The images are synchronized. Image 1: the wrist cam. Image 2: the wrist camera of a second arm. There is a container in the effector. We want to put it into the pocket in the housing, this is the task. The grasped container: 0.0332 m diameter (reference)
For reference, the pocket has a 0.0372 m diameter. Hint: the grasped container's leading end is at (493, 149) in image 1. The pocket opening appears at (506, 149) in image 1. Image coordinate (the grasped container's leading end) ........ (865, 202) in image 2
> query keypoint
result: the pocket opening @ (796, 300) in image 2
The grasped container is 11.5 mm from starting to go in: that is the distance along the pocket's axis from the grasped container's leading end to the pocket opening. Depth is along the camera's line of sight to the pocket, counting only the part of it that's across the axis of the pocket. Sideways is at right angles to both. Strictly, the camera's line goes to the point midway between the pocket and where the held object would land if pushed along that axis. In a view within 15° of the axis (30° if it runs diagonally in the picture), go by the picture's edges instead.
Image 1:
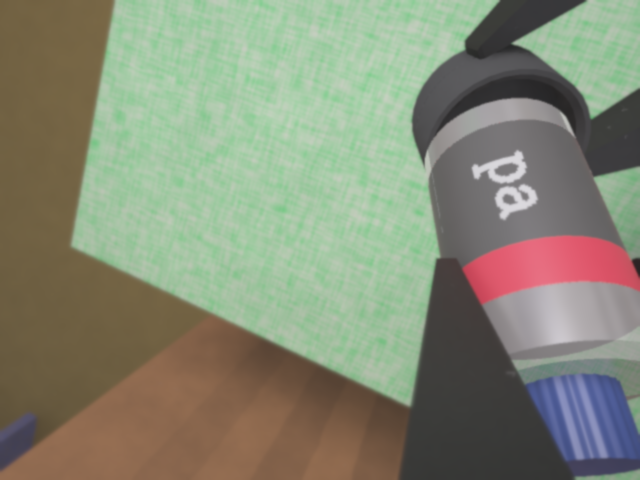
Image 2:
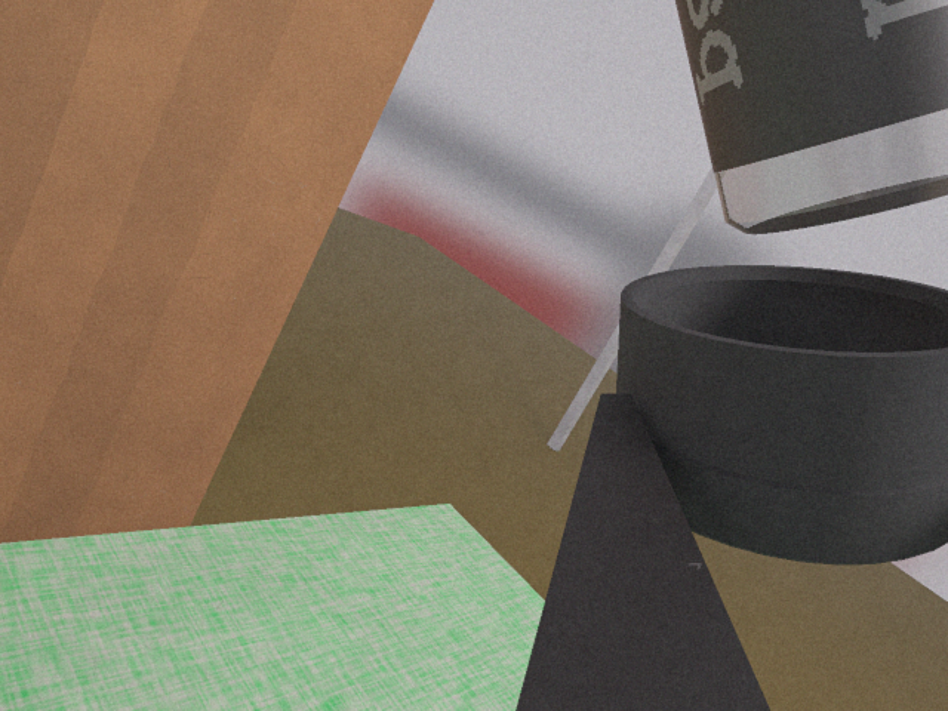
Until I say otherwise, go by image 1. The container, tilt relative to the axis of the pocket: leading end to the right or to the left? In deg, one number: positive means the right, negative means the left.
11
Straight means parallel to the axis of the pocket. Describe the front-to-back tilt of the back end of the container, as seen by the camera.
Leaning away from the camera
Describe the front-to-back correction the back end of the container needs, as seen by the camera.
Leaning toward the camera
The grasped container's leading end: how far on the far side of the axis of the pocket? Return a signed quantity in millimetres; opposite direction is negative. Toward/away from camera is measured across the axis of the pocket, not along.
-9.7
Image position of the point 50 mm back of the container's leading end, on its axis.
(551, 345)
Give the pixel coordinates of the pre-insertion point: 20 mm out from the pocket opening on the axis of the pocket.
(533, 188)
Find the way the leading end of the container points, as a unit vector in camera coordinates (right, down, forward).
[0.01, -0.81, 0.59]
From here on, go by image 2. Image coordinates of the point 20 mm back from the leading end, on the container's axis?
(834, 40)
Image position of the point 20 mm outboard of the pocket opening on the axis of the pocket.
(818, 133)
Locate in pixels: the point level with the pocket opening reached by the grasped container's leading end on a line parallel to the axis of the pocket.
(851, 290)
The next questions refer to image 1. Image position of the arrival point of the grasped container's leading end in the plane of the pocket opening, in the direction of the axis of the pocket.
(480, 129)
